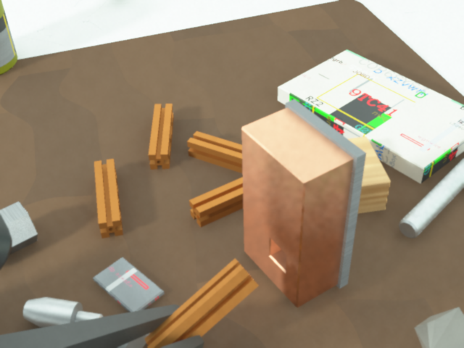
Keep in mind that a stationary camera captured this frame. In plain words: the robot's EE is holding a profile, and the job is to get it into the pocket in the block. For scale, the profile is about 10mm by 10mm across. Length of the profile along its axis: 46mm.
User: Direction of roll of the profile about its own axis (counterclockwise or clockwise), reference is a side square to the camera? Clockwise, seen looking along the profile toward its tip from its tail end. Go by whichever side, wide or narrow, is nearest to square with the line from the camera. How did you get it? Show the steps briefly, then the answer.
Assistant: Across its tip, its midline runs from [239, 263] to [254, 280]
Square to the camera, that would run from [238, 261] to [255, 281]
So it's rolled about 30° clockwise
Answer: Clockwise
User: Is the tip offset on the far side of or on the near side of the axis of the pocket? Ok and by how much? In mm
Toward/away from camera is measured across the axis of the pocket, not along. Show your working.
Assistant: Tip at [246, 271], pocket at [277, 255]
Gap along the axis ≈ 19.7 mm
Pushed straight in, it lands at [288, 249]
Its miss has a component of 12.1 px to the near side
Scale that way ≈ 1.04 px/mm
Offset = 12.1 / 1.04 = 11.6 mm
Answer: Near side, 11.6 mm
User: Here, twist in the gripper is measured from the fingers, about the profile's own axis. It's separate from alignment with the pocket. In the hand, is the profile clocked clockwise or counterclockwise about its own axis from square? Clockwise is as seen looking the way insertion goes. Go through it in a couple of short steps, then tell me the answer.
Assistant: Across its tip, its midline runs from [239, 263] to [254, 280]
Square in the fingers, that would run from [241, 266] to [251, 277]
So it's rolled about 27° counterclockwise
Answer: Counterclockwise
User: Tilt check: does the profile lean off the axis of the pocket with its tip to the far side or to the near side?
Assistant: Near side
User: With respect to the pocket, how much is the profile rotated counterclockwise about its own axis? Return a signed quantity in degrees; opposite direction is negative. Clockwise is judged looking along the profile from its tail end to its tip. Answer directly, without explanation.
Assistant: 27
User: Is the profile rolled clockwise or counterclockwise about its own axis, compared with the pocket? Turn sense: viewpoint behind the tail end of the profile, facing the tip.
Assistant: Counterclockwise
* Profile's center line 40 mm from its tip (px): [166, 342]
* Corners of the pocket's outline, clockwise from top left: [270, 238], [285, 254], [284, 271], [269, 255]
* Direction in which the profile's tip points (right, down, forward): [0.75, -0.66, 0.07]
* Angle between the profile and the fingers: 36°
